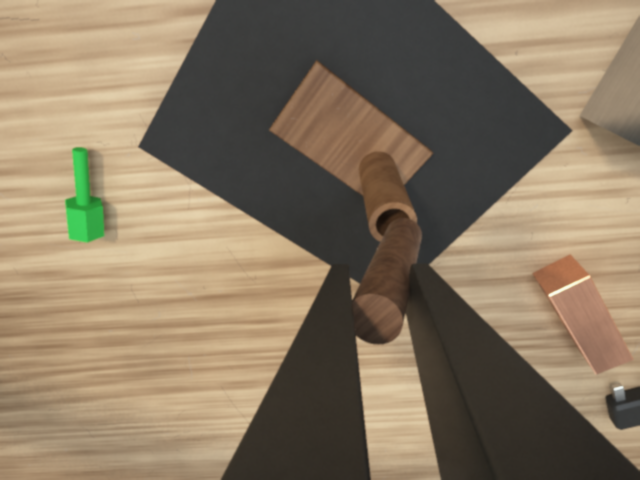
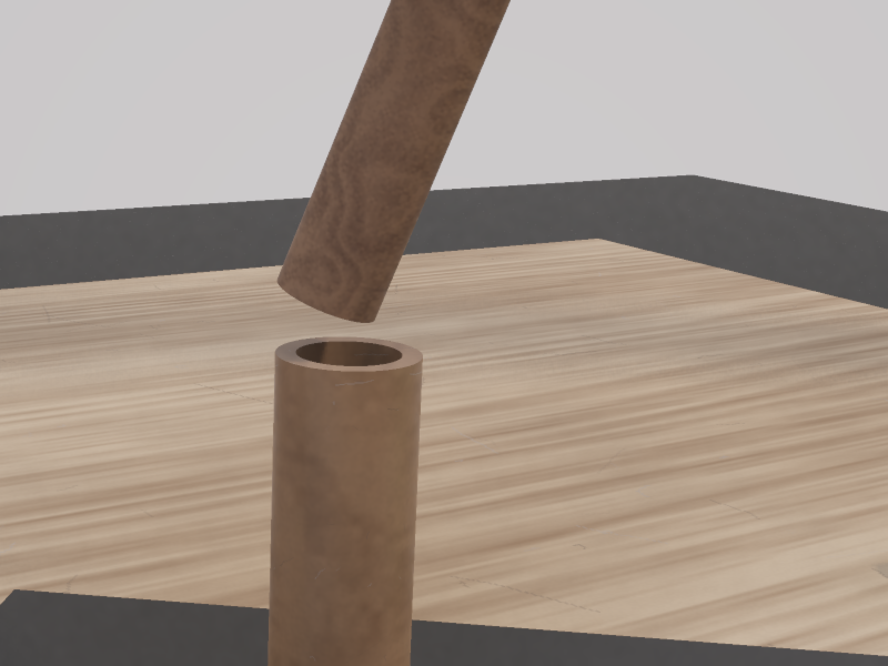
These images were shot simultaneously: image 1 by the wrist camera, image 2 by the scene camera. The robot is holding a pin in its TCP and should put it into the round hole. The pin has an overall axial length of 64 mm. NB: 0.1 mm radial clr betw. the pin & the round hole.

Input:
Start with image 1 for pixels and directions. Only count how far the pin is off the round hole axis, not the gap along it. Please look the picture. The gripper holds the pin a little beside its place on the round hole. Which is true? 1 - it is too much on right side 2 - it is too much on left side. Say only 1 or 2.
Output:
1

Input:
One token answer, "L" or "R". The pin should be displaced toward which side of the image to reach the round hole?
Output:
L

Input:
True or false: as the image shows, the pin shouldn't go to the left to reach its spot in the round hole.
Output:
False

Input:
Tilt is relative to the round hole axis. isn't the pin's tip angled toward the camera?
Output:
no

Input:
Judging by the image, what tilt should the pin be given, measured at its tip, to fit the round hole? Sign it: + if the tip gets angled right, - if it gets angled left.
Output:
-11°

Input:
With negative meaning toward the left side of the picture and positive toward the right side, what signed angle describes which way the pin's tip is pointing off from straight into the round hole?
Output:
+11°

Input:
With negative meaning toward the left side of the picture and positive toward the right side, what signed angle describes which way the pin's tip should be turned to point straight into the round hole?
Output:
-11°

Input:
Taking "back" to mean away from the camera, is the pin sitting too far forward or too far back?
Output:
too far back

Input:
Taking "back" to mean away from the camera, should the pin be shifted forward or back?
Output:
forward

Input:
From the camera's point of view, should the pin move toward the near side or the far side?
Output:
Toward the near side.
